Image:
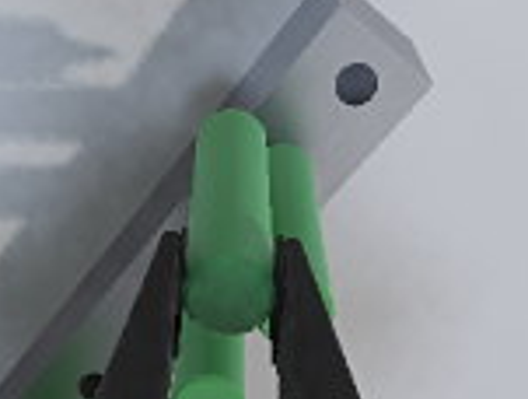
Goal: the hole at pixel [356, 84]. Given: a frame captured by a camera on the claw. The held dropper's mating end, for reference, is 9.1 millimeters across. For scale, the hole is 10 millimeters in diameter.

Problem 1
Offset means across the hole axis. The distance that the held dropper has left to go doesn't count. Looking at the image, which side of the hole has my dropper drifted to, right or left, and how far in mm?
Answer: Left, 29.2 mm
